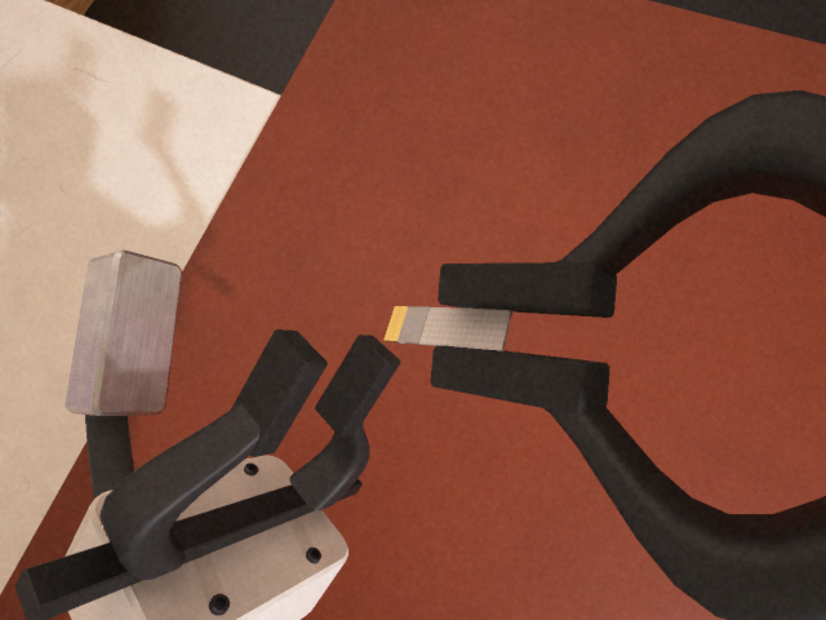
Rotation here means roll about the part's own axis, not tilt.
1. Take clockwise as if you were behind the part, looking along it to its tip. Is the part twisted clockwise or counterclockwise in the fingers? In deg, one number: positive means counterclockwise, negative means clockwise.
-20
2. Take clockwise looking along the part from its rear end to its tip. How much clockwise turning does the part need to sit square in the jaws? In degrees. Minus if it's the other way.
-20
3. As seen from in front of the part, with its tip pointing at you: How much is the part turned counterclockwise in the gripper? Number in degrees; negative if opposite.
20
